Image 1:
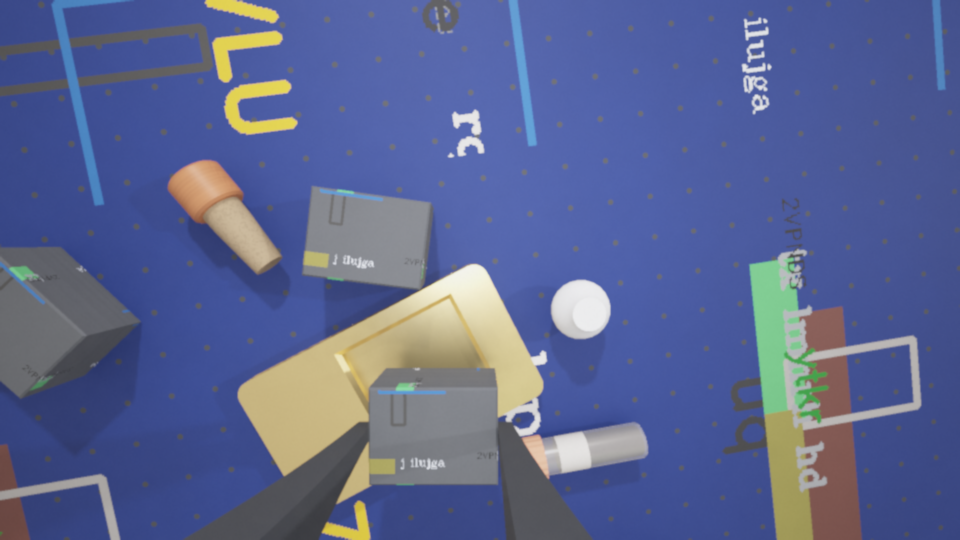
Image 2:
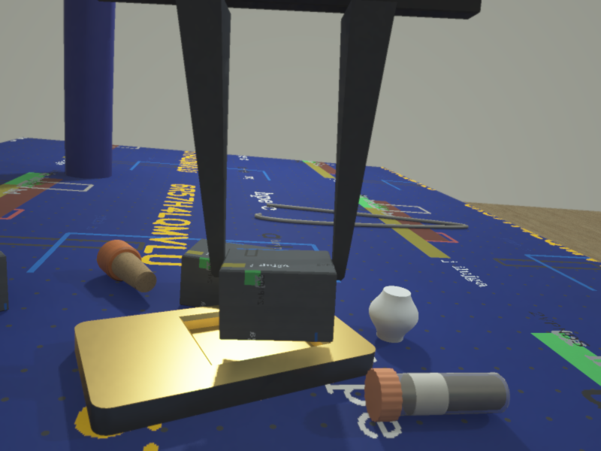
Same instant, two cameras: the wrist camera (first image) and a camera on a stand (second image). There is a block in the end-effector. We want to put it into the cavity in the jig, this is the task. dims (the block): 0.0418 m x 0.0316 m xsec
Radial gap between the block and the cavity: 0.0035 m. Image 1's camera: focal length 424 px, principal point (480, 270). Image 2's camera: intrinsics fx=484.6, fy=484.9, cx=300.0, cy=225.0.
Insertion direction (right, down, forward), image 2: [-0.10, 0.96, 0.25]
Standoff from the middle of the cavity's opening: 10 mm
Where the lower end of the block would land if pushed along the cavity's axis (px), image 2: (274, 346)

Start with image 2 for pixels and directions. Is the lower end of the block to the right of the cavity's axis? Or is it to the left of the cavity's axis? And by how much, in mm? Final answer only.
Right, 9 mm

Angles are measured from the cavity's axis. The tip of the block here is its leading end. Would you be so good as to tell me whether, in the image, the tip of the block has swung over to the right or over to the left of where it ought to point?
It has swung 4° over to the right.

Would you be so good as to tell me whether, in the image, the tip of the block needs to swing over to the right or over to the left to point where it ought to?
It needs to swing 4° over to the left.
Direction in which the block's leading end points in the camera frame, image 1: [0.00, -0.02, 1.00]
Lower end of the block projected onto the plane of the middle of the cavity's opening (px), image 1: (441, 399)
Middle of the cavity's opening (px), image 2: (253, 329)

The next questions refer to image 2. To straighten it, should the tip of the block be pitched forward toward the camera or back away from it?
The tip should be pitched back away from the camera.

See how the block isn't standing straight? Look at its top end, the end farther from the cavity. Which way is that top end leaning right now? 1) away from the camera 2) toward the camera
1
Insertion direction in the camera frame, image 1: [-0.07, -0.07, 1.00]
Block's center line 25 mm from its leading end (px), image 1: (433, 434)

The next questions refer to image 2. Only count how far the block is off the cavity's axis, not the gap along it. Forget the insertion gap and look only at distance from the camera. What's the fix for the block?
Move it away from the camera.

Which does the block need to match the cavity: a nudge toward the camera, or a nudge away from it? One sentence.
It needs a nudge away from the camera.
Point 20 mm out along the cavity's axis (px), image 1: (413, 385)

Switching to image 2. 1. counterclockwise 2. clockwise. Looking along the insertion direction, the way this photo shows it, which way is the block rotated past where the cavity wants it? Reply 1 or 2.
2
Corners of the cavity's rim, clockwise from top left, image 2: (184, 317), (283, 304), (325, 341), (214, 362)
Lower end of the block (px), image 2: (276, 324)
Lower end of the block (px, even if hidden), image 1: (440, 408)
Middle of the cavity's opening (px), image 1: (417, 369)
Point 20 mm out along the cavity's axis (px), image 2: (257, 285)

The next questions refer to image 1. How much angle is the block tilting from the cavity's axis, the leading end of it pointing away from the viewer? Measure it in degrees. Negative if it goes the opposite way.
2

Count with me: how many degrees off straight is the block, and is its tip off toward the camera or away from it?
2 degrees, away from the camera.
